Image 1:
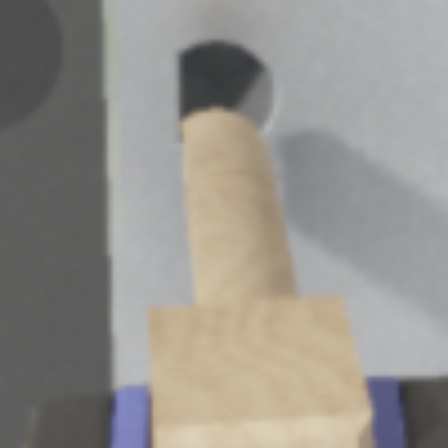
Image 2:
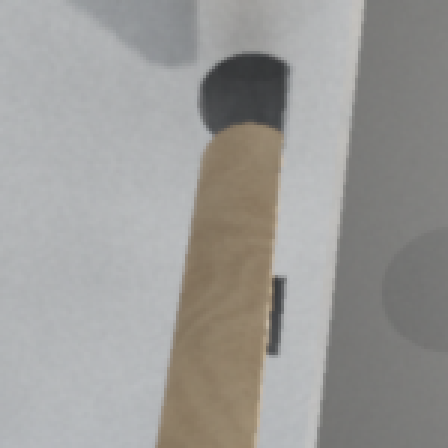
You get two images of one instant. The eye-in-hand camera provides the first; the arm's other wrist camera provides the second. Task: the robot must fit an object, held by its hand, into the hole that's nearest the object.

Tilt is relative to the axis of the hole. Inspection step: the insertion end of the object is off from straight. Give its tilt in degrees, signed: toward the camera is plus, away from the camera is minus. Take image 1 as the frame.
-6°

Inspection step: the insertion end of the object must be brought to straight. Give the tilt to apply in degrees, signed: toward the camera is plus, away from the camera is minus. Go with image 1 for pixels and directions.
6°

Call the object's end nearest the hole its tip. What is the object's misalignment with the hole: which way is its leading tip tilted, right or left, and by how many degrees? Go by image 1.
Left, 2 degrees

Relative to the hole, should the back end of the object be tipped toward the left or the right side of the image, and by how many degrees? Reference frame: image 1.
Toward the left side, 2 degrees
